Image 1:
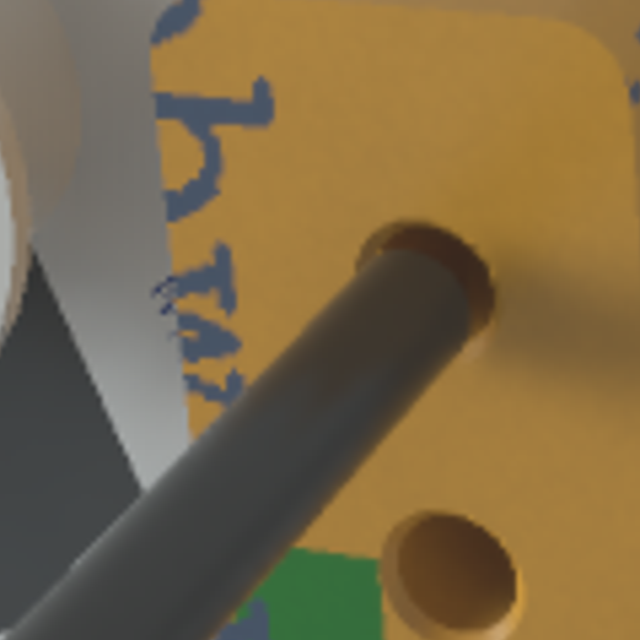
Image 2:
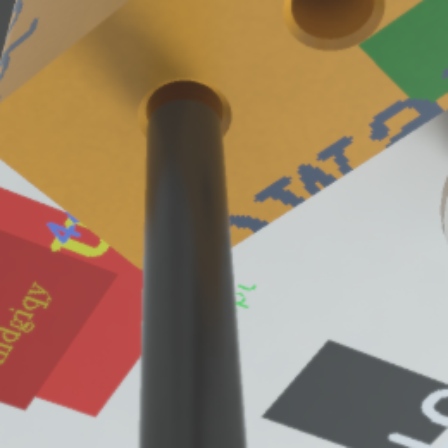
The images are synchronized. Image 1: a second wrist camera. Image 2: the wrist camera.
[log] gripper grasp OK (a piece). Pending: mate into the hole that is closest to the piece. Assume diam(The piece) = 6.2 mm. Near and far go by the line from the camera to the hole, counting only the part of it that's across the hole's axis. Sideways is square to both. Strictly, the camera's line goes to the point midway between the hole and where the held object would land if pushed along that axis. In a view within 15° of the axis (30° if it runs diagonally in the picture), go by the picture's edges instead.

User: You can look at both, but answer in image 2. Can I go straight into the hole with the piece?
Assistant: Yes. It's lined up and straight, so push it straight in.
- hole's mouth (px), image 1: x=427, y=293
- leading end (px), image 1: x=411, y=309
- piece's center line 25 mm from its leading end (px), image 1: x=145, y=601
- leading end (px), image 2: x=184, y=130
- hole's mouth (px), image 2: x=184, y=116
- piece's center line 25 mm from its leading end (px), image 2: x=191, y=390
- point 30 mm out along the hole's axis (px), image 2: x=192, y=438
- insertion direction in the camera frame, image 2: [0.02, -0.50, 0.87]
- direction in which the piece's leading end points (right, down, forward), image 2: [0.02, -0.50, 0.87]
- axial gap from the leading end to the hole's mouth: 1.7 mm
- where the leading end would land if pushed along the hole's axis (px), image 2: x=184, y=117
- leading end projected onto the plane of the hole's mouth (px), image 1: x=427, y=292
